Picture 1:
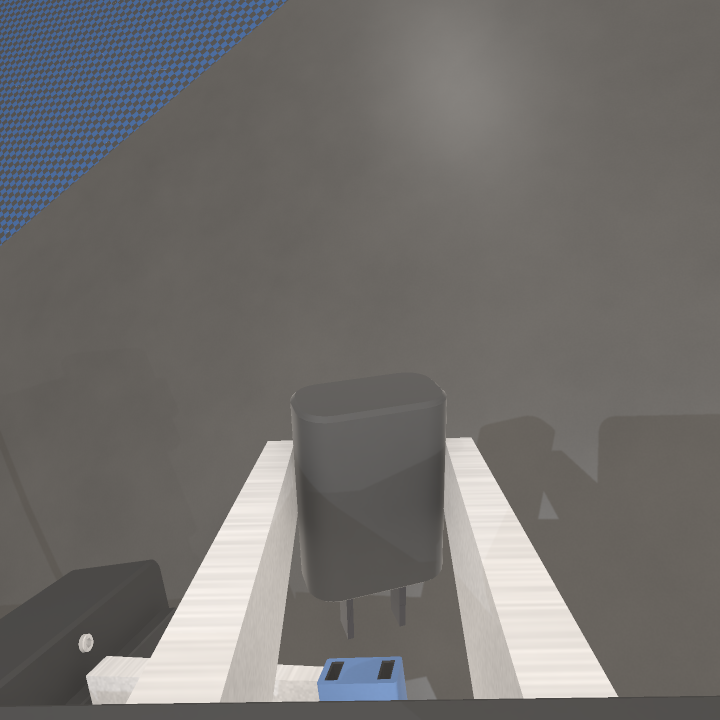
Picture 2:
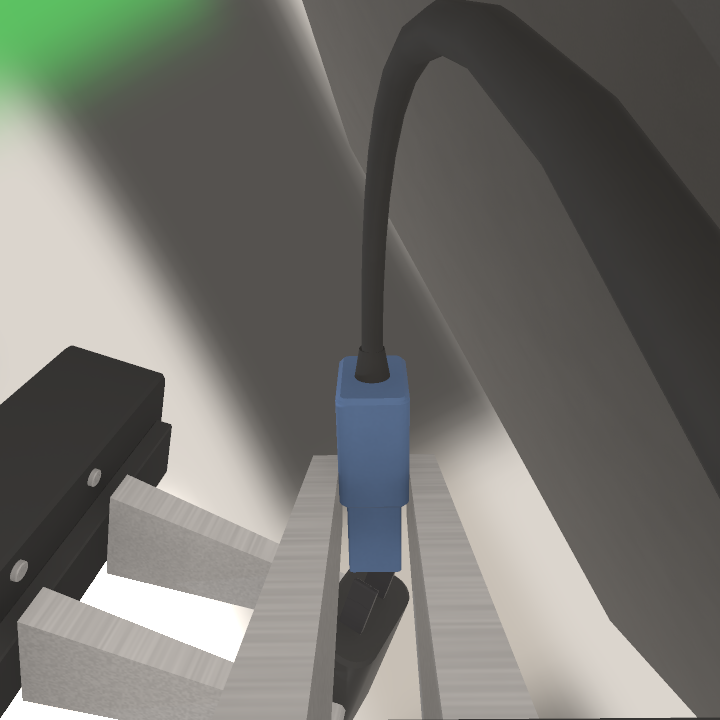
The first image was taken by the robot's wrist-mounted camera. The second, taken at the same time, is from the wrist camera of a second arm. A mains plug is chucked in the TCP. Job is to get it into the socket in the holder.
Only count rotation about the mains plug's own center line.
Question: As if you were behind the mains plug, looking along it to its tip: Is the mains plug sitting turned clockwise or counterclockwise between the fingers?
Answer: counterclockwise
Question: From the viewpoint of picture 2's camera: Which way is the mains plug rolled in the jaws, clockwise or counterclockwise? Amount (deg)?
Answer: 18 deg clockwise
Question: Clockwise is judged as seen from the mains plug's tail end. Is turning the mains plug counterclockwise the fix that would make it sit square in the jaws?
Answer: no
